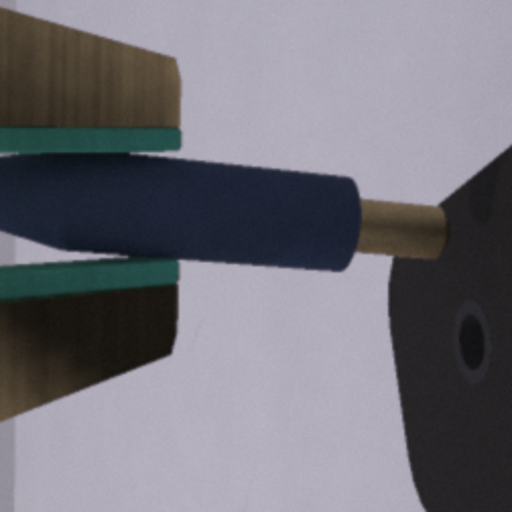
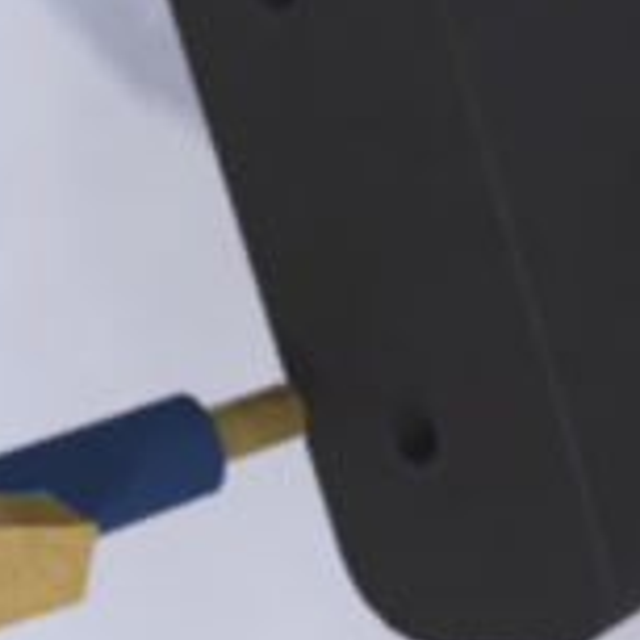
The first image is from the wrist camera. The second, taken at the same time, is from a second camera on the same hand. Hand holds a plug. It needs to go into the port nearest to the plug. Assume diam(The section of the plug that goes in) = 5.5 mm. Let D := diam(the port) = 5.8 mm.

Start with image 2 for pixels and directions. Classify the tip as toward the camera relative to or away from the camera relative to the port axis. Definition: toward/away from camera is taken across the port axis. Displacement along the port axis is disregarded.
Away

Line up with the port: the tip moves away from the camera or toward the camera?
Toward

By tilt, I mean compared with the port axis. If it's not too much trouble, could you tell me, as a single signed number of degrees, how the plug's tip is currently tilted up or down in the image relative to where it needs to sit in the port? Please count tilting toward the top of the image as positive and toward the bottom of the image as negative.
-3°

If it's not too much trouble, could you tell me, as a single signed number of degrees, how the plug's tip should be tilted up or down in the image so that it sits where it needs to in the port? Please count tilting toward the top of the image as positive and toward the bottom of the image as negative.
+3°

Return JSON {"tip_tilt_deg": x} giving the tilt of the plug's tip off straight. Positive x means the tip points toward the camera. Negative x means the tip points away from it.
{"tip_tilt_deg": 5}

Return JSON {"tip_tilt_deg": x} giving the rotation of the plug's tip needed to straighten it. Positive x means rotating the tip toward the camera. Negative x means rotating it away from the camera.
{"tip_tilt_deg": -5}

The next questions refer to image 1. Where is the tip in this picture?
[442, 233]

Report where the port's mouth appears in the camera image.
[472, 342]

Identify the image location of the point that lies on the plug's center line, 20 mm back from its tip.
[257, 216]

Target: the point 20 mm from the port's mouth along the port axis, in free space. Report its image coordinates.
[291, 353]

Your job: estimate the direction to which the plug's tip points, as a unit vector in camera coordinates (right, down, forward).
[0.91, 0.12, 0.39]

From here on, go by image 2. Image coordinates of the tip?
[295, 407]

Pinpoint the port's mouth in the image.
[413, 435]

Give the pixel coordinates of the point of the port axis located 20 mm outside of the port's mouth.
[242, 513]

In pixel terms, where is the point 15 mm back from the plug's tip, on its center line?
[158, 457]

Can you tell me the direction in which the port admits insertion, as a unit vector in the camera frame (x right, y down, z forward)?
[0.75, -0.30, 0.59]

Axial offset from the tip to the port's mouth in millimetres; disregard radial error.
3.9 mm

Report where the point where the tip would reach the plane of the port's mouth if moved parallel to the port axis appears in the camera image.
[326, 394]

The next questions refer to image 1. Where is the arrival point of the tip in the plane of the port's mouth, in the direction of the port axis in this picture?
[475, 232]

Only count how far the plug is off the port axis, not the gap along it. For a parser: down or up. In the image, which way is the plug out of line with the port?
up

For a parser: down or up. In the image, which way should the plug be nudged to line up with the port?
down
